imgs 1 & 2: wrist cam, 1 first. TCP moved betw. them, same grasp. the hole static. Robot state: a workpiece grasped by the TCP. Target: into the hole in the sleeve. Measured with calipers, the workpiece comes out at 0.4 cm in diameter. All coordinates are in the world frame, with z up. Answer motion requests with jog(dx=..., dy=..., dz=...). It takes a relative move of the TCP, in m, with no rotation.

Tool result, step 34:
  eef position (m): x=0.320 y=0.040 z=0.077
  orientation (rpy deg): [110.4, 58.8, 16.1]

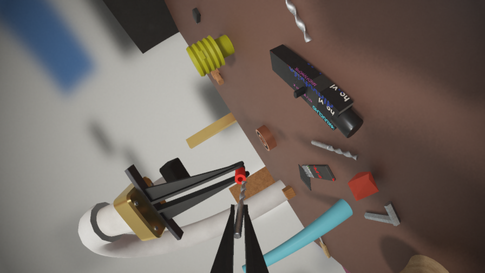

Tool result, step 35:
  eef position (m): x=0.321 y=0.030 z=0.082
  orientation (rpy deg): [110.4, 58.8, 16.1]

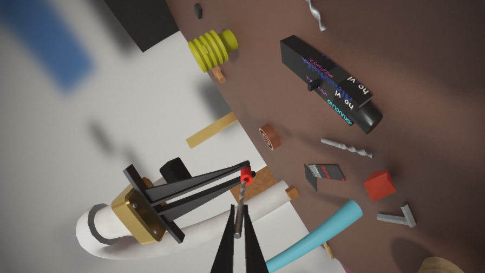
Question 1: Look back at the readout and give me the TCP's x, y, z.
x=0.321 y=0.030 z=0.082

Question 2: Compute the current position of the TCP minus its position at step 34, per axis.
x=0.001 y=-0.010 z=0.005
